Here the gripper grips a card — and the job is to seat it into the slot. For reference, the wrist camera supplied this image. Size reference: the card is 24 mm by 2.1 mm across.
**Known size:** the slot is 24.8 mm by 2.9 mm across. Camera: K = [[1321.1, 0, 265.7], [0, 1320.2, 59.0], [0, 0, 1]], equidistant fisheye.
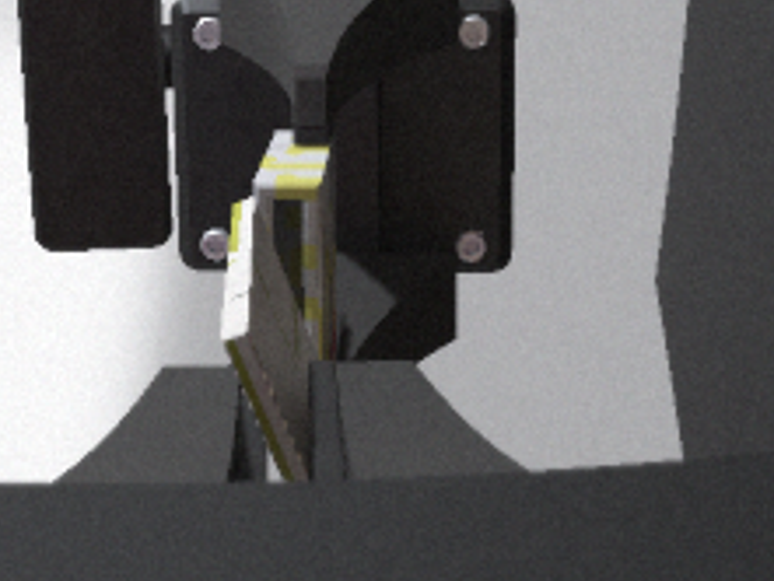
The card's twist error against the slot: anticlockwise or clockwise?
The twist error is anticlockwise.
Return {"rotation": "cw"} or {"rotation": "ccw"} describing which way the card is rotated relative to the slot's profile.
{"rotation": "ccw"}
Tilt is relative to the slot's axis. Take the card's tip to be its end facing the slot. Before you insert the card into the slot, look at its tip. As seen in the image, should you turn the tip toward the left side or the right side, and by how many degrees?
The right side, 6.1 degrees
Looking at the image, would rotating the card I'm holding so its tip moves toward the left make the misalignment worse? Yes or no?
Yes
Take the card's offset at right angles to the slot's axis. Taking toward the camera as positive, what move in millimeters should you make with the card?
-2 mm
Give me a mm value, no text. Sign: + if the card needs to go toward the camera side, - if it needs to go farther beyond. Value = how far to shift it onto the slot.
-2
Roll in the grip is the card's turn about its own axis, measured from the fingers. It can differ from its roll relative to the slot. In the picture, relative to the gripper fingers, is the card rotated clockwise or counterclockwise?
It's rotated counterclockwise.
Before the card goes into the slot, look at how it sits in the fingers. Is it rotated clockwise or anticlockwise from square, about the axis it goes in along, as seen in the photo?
It's rotated anticlockwise from square.
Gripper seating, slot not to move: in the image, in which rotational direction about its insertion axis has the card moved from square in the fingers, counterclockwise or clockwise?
Counterclockwise
